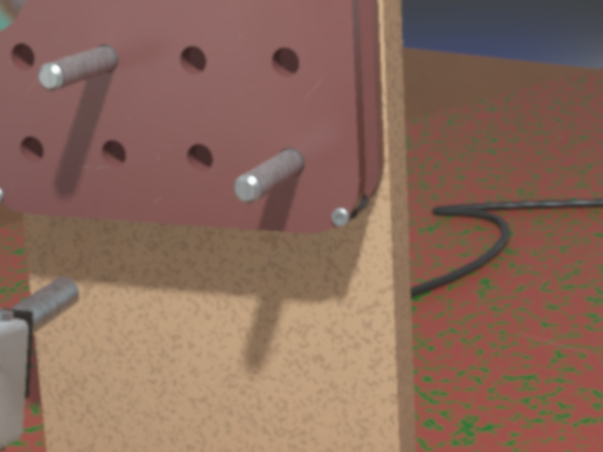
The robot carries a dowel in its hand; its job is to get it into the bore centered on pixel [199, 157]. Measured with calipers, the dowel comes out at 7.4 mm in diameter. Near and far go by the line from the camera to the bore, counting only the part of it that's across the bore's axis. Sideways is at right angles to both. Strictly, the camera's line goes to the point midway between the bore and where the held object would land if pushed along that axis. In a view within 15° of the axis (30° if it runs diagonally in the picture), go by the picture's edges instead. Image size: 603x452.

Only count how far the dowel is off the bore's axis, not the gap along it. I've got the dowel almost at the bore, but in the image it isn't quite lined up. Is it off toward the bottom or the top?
bottom
